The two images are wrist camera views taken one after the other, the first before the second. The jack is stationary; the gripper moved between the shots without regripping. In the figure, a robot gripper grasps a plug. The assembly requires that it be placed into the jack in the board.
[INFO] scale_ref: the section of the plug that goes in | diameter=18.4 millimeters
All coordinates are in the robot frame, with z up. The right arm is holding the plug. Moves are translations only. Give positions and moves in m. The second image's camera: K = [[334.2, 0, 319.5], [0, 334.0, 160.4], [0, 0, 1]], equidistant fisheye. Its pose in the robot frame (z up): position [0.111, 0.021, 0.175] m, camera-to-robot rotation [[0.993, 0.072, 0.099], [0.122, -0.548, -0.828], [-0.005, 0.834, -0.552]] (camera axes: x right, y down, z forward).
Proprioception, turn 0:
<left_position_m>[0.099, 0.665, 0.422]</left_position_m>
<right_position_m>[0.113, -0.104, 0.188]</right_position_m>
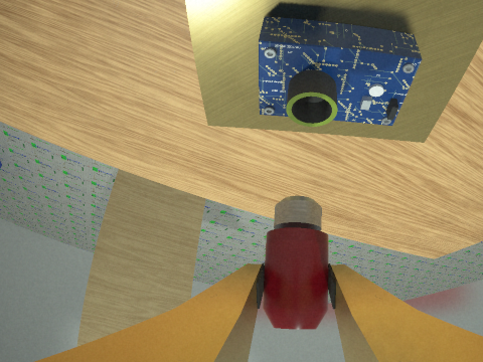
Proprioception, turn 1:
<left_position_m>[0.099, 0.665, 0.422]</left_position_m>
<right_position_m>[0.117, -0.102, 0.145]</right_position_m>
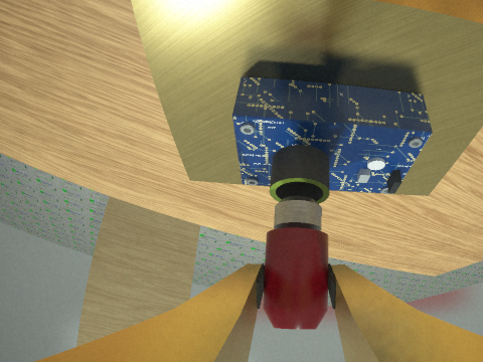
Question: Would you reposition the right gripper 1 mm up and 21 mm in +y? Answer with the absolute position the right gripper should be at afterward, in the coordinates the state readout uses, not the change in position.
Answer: [0.117, -0.081, 0.146]
